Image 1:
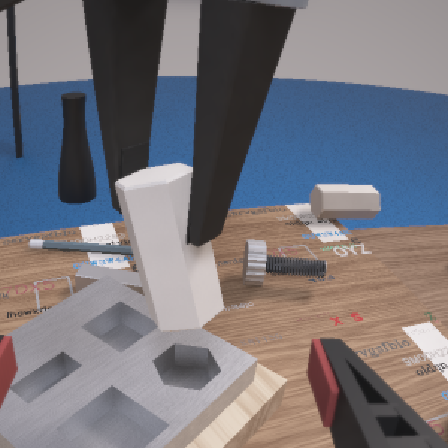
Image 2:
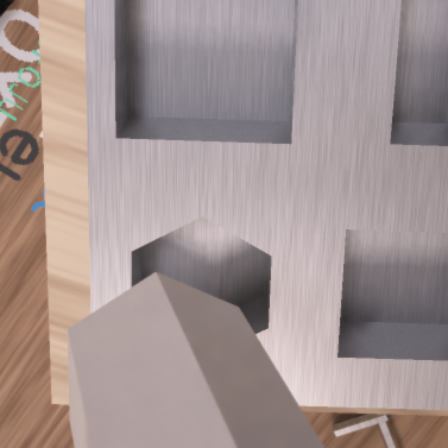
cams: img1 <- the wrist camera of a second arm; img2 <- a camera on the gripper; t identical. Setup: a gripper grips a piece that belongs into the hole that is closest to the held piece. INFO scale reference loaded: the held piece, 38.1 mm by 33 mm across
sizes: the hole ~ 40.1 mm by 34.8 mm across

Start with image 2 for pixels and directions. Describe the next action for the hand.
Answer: Swing the piece's tail end 18 degrees left and 4 degrees to the far side, pivoting on its tip. Move the piece 7 mm right and 10 mm to the far side. Then push it straight in.
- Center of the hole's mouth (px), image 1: (186, 366)
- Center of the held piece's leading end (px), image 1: (187, 314)
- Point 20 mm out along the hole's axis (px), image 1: (188, 339)
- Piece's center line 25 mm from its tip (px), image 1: (176, 268)
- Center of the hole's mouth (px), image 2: (200, 290)
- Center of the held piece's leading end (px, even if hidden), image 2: (154, 359)
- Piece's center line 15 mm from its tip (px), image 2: (170, 403)
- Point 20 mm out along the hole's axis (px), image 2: (195, 333)
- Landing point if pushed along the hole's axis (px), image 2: (177, 249)
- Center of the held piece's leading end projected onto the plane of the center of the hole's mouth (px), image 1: (182, 381)
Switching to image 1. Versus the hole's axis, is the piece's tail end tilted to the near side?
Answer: No
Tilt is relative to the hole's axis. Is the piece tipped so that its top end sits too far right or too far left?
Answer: left
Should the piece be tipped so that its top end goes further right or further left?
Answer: right
